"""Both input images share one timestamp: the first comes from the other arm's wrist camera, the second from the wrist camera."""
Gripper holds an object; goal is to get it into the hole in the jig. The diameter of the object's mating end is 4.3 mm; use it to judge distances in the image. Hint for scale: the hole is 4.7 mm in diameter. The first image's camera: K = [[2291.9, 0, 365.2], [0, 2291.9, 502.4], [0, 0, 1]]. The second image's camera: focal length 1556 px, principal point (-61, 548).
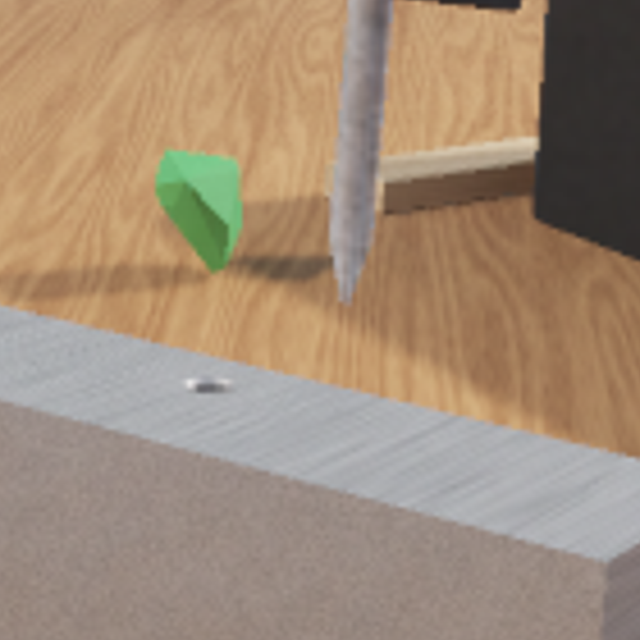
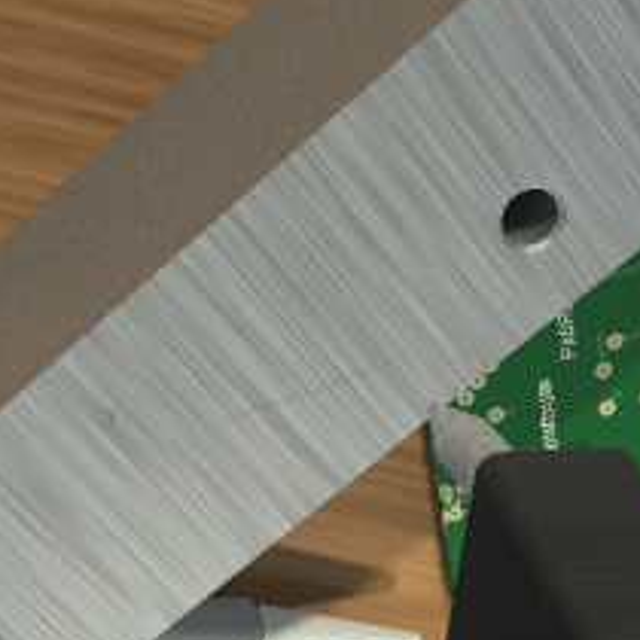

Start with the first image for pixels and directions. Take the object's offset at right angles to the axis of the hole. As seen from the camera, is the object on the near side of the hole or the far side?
near
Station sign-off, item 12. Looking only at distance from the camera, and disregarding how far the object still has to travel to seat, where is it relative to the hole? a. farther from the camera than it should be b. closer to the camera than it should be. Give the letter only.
b
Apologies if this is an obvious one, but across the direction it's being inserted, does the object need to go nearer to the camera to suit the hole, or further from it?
further
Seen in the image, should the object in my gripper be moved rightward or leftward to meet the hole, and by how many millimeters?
Leftward, 13.3 mm
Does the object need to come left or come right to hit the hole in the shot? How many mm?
Left, 13.3 mm
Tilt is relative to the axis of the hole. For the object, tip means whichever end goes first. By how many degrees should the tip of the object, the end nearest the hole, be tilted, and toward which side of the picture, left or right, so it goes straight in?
2.6° to the right
